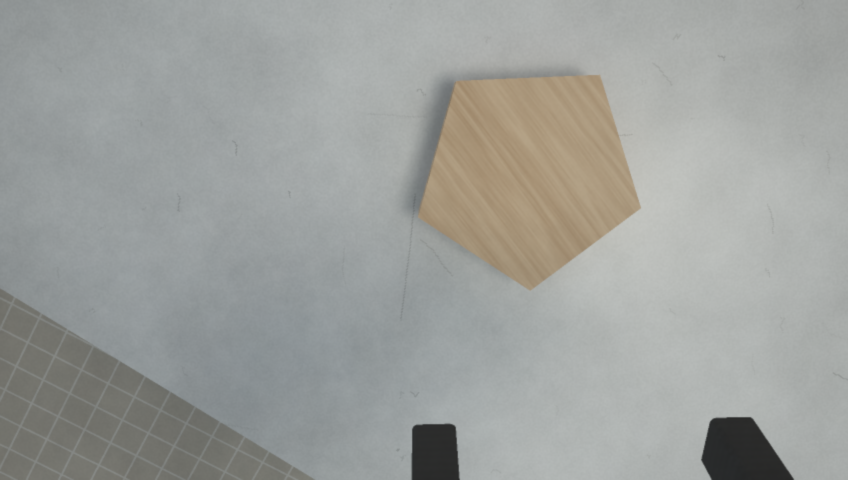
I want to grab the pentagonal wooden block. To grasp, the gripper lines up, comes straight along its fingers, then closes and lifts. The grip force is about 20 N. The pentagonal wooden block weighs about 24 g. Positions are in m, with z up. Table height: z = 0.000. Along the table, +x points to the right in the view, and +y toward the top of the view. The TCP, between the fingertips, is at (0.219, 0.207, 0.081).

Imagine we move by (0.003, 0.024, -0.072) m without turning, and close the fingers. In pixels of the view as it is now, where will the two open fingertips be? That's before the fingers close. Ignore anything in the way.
(453, 261) and (621, 256)

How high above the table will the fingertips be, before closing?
0.009 m

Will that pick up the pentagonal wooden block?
No

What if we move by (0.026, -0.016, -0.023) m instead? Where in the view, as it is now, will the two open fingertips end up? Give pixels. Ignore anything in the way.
(554, 456) and (764, 452)

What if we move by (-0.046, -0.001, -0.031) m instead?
(273, 387) and (476, 383)
